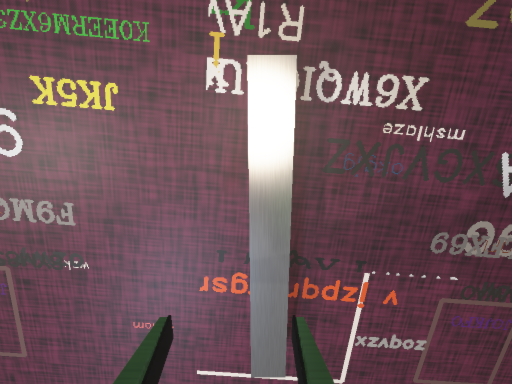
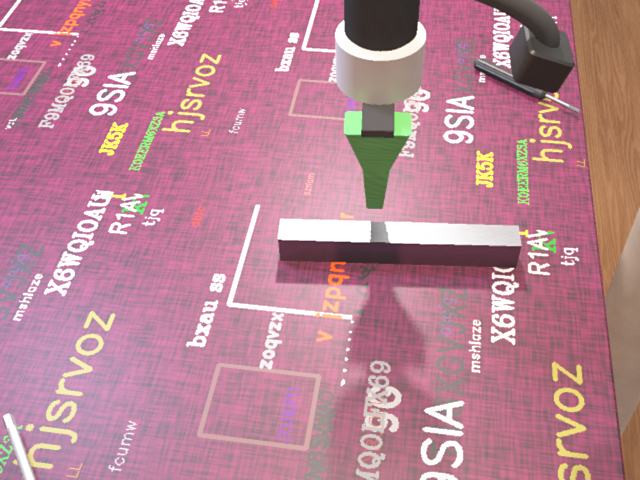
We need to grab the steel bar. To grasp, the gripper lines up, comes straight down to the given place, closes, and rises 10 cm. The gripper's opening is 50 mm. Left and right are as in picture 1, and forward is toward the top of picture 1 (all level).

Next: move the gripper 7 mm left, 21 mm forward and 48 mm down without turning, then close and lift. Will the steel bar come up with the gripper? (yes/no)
no
